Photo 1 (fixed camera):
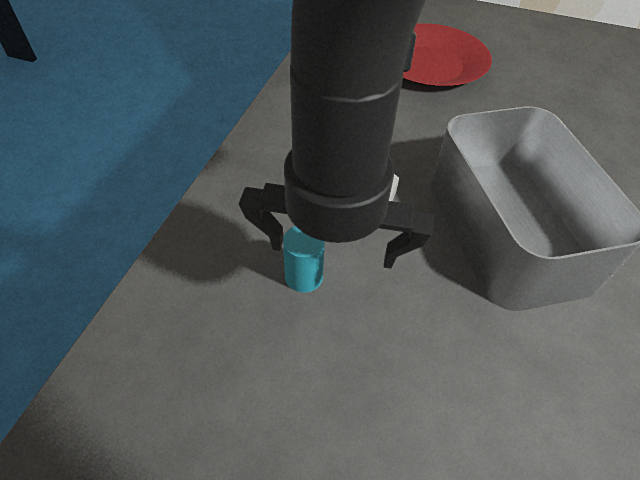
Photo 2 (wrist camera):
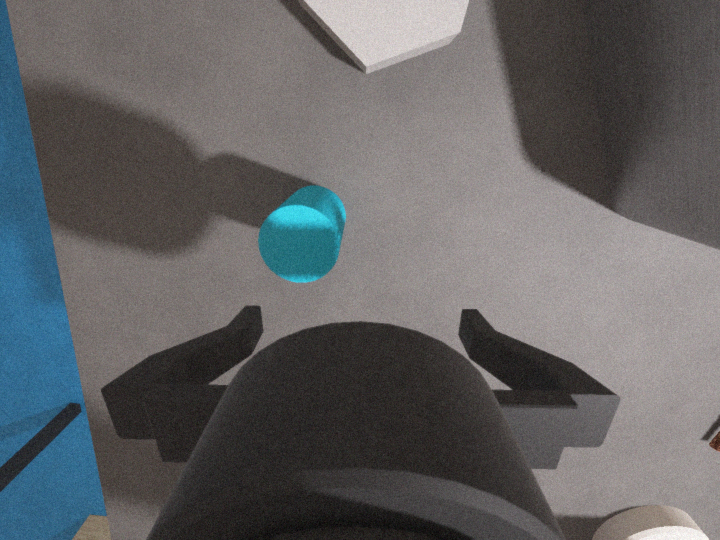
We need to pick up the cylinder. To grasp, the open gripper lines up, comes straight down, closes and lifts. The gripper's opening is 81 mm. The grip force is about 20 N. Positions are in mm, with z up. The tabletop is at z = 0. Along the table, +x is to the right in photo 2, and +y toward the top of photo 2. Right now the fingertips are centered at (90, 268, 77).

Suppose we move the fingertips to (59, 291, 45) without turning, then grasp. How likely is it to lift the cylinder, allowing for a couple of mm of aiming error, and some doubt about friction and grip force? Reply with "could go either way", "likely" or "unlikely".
likely

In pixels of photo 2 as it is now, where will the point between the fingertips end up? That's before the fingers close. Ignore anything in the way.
(295, 241)
